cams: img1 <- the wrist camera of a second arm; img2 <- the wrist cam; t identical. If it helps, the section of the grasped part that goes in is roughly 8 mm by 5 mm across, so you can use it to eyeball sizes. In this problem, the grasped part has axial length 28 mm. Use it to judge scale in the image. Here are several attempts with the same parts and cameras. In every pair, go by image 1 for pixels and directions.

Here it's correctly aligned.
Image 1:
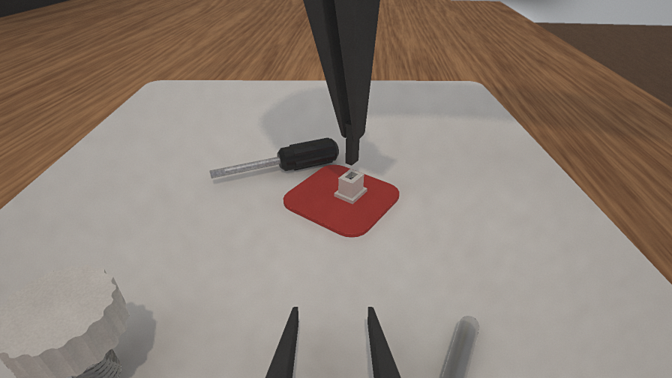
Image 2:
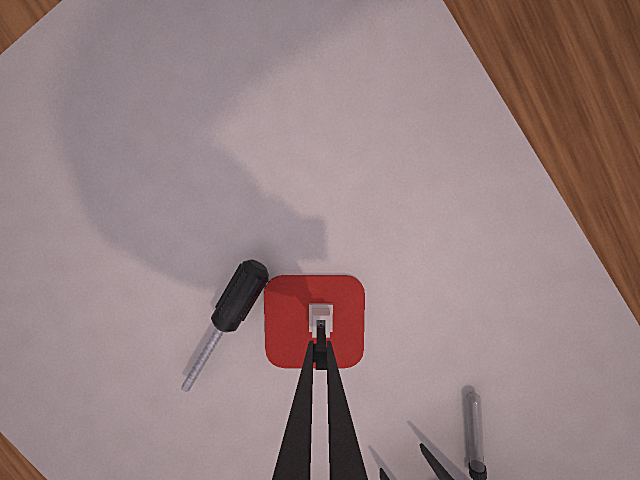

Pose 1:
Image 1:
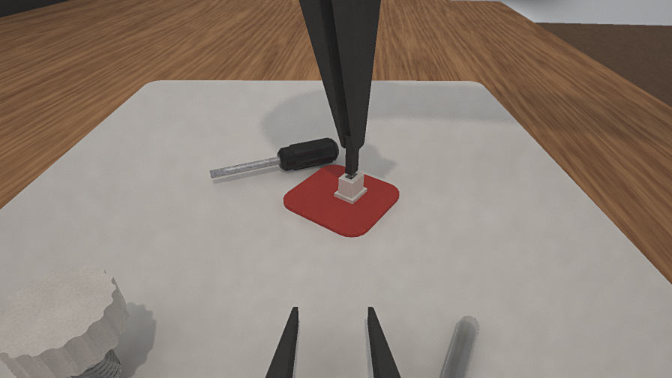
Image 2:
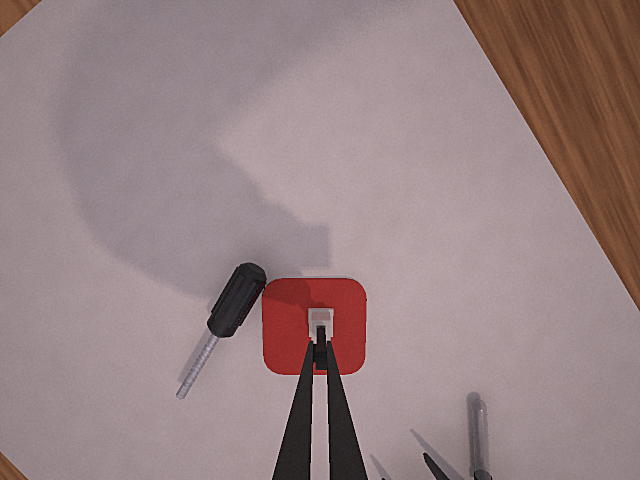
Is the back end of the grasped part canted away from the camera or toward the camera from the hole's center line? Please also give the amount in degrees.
0°
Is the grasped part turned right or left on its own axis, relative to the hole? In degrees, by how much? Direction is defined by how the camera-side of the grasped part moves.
0°
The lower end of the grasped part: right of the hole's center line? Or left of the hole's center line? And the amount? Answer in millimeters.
0.0 mm
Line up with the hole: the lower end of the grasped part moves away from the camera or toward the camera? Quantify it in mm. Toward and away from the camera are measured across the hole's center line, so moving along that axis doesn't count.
0.0 mm
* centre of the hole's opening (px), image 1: (351, 175)
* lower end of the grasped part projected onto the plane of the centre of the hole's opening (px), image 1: (351, 175)
